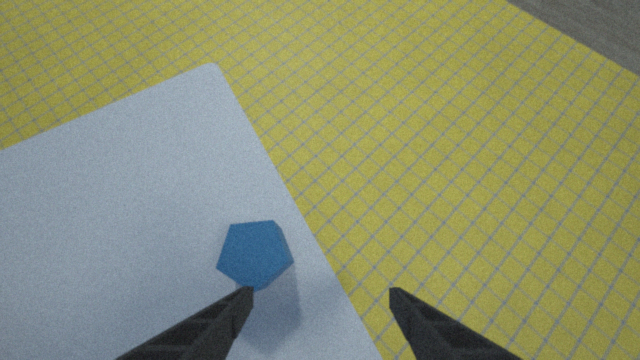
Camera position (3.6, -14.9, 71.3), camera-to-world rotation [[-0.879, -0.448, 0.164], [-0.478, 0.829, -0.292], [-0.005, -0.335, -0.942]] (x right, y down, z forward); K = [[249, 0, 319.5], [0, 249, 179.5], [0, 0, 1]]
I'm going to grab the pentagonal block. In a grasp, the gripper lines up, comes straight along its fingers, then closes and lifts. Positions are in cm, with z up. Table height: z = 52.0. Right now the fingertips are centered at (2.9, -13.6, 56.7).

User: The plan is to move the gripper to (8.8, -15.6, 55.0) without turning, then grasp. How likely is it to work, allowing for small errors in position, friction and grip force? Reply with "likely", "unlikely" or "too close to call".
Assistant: likely

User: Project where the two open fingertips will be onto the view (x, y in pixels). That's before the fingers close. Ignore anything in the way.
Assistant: (203, 217) and (312, 218)

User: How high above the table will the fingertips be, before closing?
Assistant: 3.0 cm
